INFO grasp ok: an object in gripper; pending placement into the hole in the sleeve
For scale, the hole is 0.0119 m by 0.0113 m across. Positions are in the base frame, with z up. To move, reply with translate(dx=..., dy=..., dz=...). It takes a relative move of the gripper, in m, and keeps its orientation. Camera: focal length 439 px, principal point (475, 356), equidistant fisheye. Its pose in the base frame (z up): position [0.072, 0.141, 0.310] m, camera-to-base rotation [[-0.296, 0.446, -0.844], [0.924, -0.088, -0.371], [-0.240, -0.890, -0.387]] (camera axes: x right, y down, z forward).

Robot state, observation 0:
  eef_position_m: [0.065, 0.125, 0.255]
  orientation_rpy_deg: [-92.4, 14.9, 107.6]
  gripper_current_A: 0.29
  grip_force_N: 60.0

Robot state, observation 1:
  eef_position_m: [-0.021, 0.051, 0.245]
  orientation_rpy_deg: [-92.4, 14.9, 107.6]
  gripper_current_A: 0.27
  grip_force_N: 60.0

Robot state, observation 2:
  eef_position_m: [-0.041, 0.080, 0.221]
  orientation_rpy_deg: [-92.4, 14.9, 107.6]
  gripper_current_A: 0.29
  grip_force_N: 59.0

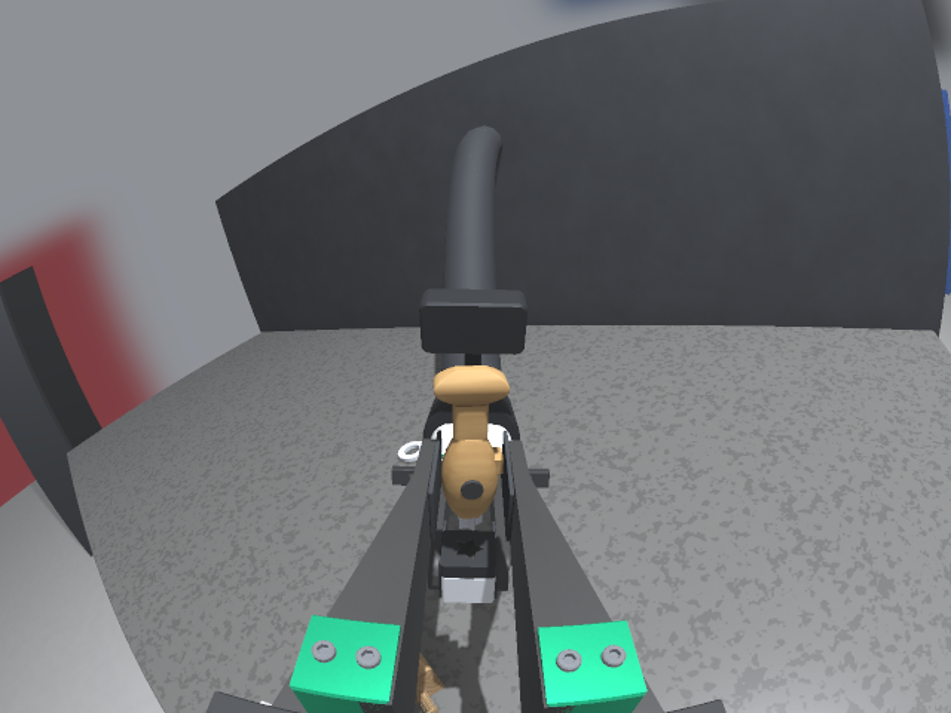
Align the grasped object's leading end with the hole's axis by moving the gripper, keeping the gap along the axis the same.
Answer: translate(dx=0.002, dy=0.001, dz=0.000)
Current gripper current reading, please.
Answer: 0.29 A
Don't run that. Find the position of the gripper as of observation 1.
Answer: [-0.021, 0.051, 0.245]
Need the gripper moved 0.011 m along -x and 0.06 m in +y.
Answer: translate(dx=-0.011, dy=0.060, dz=0.000)
